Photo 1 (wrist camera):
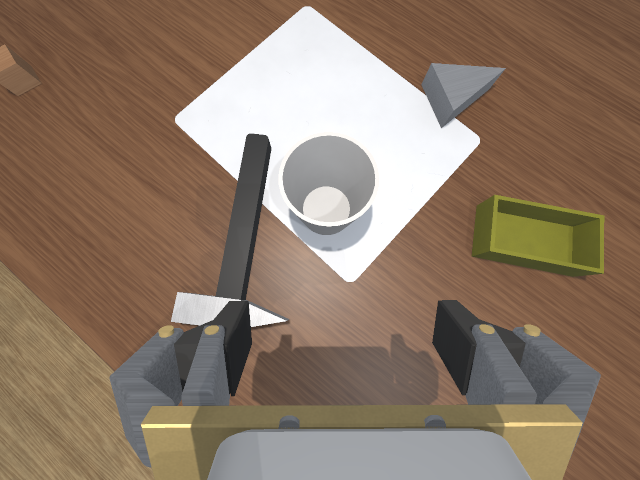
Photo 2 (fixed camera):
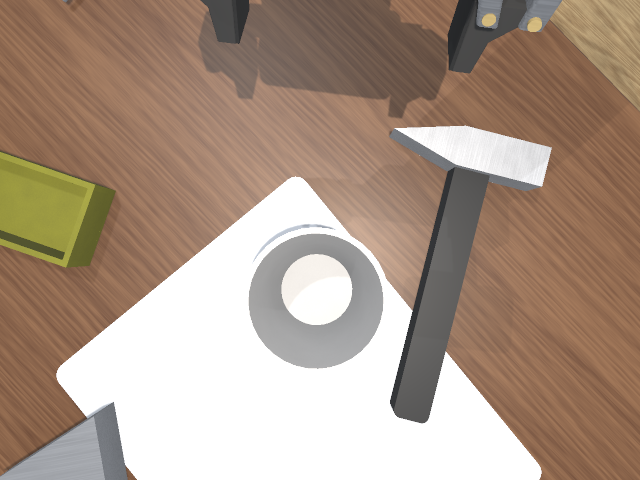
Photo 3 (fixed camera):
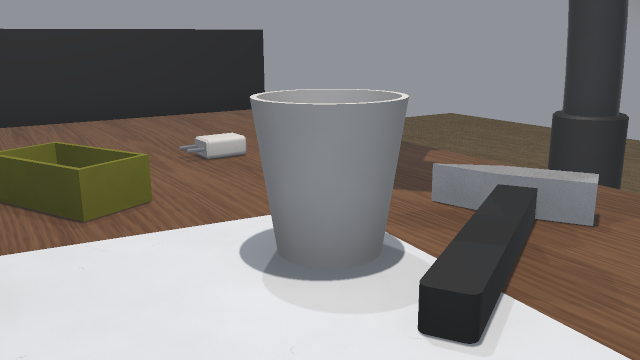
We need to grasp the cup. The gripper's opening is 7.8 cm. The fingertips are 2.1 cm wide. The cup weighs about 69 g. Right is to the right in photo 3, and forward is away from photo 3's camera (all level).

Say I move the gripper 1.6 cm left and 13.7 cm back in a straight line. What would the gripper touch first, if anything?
Nothing
